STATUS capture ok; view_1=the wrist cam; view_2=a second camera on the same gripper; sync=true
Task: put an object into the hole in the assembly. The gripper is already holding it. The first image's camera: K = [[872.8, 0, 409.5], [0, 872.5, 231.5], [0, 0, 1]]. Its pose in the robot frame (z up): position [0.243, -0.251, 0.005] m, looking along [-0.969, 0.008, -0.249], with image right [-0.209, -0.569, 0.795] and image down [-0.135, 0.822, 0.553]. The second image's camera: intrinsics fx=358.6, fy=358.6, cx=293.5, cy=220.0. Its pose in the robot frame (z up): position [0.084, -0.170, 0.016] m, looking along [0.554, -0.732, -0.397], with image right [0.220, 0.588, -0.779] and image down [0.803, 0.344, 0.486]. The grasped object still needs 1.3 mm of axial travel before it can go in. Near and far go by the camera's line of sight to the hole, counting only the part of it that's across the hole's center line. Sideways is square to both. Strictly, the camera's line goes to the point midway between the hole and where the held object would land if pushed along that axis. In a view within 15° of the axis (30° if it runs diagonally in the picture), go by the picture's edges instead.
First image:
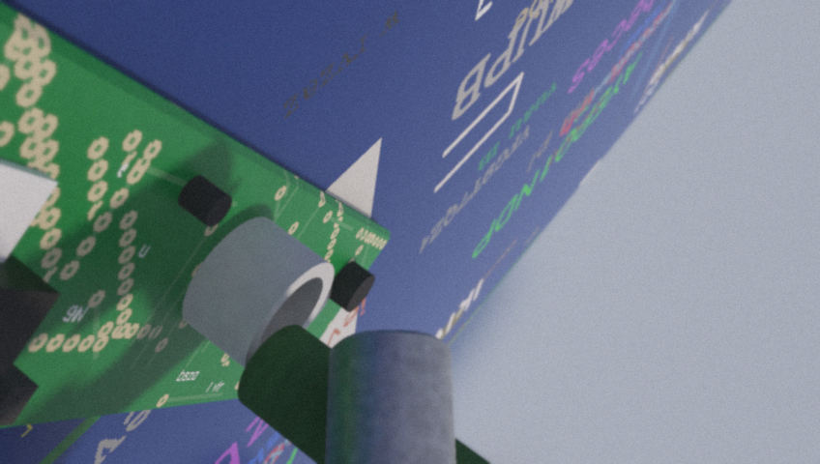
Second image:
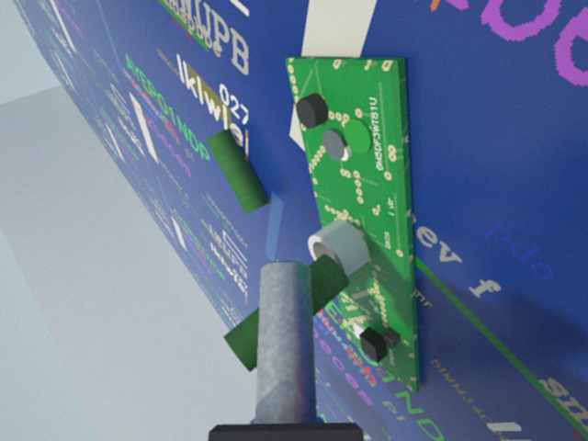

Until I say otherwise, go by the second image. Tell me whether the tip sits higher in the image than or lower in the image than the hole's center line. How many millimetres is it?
lower, 3.9 mm

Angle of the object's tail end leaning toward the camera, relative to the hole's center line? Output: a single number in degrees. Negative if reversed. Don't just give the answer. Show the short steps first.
If it were straight, the object would be seen about 66° from end-on
It's seen about 74° from end-on
Its tail end leans 74 - 66 = 8° away from the camera, so its tip points toward the camera
=> -8

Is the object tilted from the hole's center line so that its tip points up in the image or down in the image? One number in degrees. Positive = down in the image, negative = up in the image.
-4

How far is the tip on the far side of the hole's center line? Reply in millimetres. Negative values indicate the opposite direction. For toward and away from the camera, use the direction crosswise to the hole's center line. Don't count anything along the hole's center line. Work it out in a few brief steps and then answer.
The second image: tip at x=335, y=269, hole at x=325, y=258
The first image: tip at x=272, y=365, hole at x=291, y=317
Let g be the gap along the axis, d the offset away from the second image's camera, and s the offset downward in the second image
s ≈ 3.9 mm
In the second image it looks -0.4 mm out along the axis: 0.91 g + 0.41 d - 0.01 s = -0.4
In the first image it looks 1.6 mm out along the axis: 0.95 g - 0.25 d - 0.16 s = 1.6
Solving: g = 1.3 mm, d = -3.8 mm
=> -3.8
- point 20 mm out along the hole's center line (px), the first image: x=434, y=426
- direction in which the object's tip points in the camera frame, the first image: [-0.78, -0.48, 0.40]
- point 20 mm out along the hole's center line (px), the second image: x=267, y=299
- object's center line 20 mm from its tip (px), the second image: x=277, y=319
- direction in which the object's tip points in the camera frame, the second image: [0.76, -0.59, 0.27]
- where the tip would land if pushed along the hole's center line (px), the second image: x=339, y=267
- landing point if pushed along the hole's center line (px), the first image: x=263, y=358
